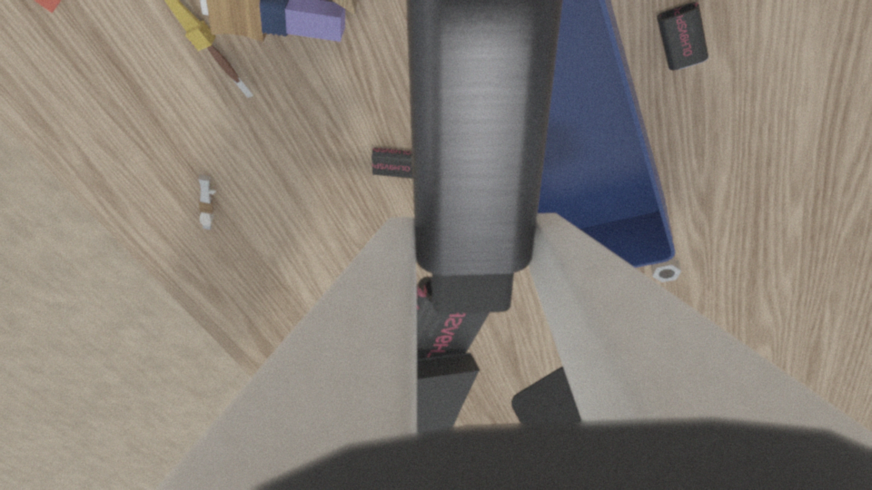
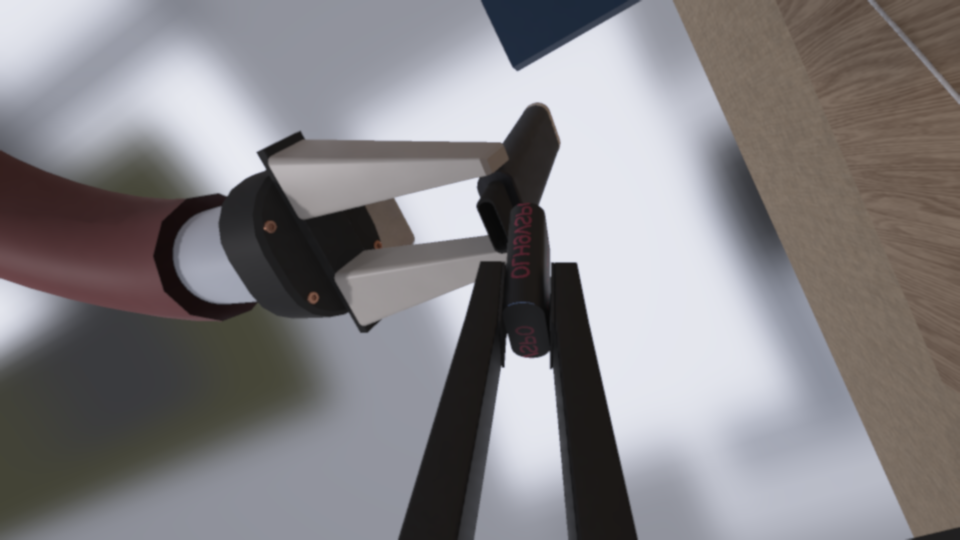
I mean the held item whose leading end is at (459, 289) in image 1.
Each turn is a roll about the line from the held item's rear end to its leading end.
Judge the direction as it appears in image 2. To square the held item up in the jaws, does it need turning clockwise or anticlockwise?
clockwise

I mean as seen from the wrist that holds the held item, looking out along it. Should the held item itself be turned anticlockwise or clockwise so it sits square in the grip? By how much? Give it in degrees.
7 degrees clockwise

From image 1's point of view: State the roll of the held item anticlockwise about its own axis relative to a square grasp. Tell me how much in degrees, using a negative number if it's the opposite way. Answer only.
-7
